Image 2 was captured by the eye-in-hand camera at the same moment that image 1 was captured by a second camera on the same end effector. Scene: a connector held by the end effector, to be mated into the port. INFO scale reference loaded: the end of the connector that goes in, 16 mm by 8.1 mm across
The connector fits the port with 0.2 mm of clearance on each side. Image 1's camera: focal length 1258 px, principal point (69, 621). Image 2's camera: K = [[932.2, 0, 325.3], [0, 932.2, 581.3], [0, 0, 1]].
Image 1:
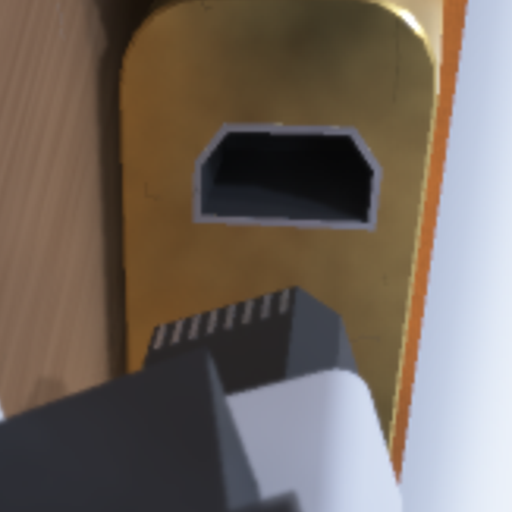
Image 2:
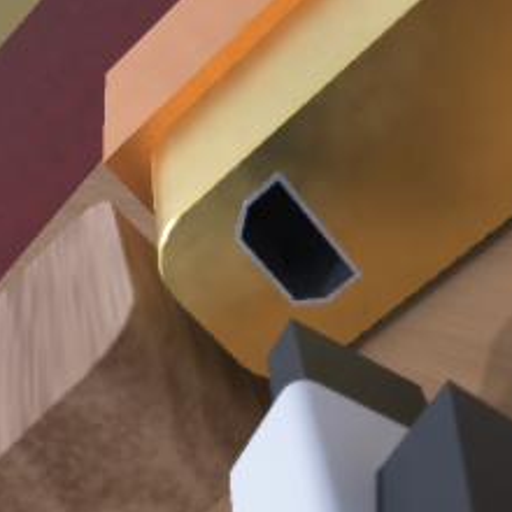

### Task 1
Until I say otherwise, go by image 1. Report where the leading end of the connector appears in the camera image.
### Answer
(240, 351)
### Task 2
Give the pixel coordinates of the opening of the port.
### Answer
(285, 176)
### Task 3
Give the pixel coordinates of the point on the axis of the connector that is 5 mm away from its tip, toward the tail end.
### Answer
(234, 384)
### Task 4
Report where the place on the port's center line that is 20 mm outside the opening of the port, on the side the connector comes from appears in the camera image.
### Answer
(260, 270)
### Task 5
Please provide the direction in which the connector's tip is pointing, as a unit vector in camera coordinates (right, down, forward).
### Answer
[0.19, -0.65, 0.73]
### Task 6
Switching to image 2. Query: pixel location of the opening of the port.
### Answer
(293, 249)
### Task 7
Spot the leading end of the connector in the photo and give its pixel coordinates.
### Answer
(336, 382)
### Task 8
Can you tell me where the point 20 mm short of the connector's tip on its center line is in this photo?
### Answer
(368, 494)
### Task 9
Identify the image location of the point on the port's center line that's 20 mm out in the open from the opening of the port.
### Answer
(316, 321)
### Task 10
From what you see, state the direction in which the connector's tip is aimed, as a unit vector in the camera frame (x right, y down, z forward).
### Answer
[-0.13, -0.65, 0.75]
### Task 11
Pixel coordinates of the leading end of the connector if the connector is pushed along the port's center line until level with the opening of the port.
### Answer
(292, 249)
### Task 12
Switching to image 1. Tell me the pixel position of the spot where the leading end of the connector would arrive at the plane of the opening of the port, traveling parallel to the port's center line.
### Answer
(287, 176)
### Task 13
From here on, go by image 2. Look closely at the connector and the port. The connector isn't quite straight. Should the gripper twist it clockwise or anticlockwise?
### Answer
clockwise
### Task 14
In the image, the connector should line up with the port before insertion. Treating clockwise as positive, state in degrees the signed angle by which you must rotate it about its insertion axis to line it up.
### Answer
+19.8°
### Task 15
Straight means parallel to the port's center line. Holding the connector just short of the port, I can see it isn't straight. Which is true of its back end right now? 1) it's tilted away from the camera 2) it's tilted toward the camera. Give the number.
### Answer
2
